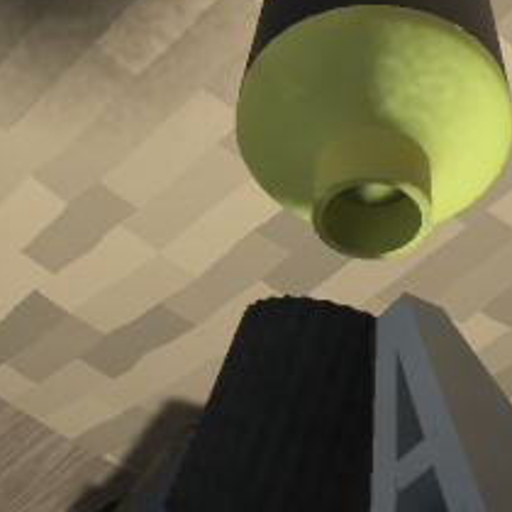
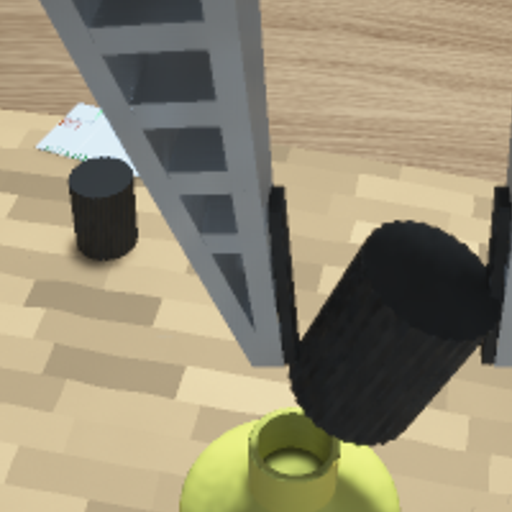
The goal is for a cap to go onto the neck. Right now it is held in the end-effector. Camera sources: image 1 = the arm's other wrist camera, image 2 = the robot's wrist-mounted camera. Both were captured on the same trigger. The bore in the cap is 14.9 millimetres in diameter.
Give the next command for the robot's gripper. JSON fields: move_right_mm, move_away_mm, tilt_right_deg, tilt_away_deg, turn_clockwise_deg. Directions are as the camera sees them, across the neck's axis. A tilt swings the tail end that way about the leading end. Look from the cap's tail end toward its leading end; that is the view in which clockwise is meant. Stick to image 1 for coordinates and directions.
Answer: {"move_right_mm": 3.9, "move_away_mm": -6.2, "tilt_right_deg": 12, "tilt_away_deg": -15, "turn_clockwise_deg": 0}
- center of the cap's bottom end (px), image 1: [329, 339]
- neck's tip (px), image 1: [372, 220]
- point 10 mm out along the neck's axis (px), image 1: [370, 278]
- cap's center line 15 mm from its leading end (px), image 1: [289, 457]
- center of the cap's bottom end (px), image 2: [351, 387]
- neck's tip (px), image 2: [294, 443]
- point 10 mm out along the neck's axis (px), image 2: [297, 401]
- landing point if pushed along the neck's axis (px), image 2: [343, 446]
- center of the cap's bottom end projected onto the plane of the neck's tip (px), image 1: [336, 255]

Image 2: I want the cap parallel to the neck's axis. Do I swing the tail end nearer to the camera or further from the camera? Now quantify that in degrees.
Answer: 1.0 degrees further
